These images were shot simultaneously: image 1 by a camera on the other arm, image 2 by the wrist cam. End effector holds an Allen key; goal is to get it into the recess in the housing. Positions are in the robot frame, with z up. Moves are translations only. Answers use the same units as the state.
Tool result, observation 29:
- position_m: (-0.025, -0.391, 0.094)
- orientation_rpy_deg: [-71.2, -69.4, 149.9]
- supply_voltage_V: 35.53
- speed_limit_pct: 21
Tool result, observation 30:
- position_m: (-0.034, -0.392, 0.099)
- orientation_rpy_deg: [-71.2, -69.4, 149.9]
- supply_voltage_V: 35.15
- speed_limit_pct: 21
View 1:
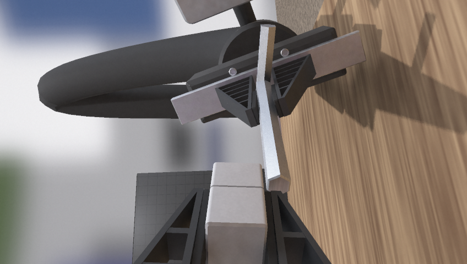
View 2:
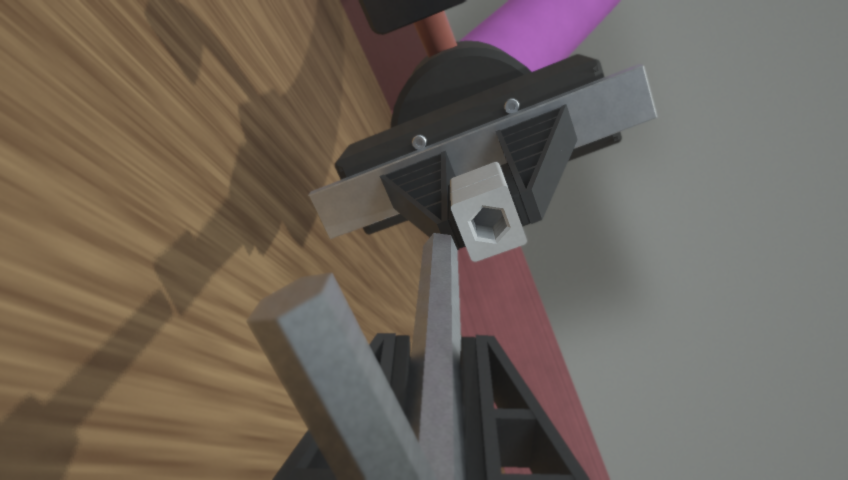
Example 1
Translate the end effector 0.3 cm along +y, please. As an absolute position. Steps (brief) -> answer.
Now at (-0.034, -0.392, 0.099)
Move by (0.000, 0.003, 0.000)
x: -0.034 + 0.000 = -0.034
y: -0.392 + 0.003 = -0.389
z: 0.099 + 0.000 = 0.099
Final answer: (-0.034, -0.389, 0.099)
